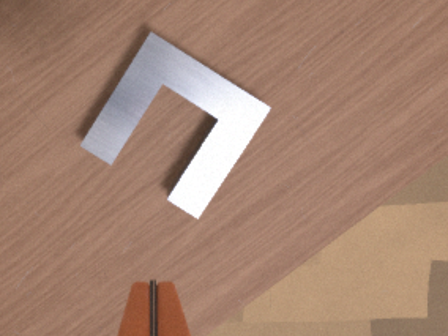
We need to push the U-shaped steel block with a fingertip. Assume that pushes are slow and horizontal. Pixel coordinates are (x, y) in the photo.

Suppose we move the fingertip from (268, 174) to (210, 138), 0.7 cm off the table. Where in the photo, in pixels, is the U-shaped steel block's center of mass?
(179, 117)

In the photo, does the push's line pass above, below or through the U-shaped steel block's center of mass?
Through it

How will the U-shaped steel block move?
It slides along with almost no turn.
